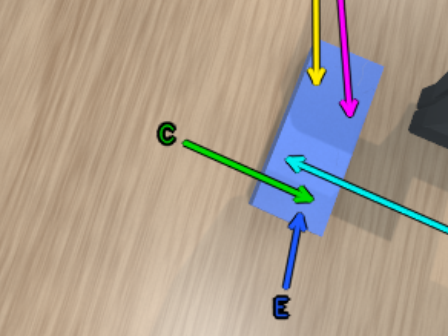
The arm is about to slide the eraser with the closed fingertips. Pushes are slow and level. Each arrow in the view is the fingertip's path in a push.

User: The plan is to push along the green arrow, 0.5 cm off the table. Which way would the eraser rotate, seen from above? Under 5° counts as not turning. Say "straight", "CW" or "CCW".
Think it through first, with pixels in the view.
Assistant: The push goes from (185, 143) to (310, 199).
In the view, it goes mostly right.
The center of mass is at (316, 135).
The push's line passes below the center of mass.
Pushing right, below the center of mass, turns it counterclockwise.
Answer: CCW
